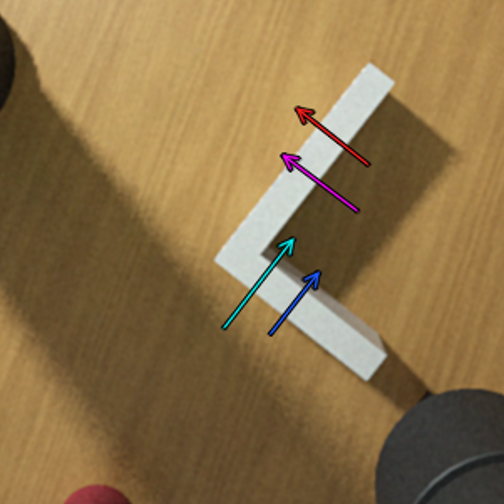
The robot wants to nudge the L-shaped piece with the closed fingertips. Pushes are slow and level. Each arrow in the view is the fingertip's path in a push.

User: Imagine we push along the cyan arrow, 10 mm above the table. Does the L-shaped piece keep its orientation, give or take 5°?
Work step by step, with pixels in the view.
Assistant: The push goes from [224, 327] to [292, 239].
In the view, it goes mostly up.
The center of mass is at [307, 223].
The push's line passes through the center of mass.
Pushing up, through the center of mass, slides it with almost no turn.
Answer: Yes
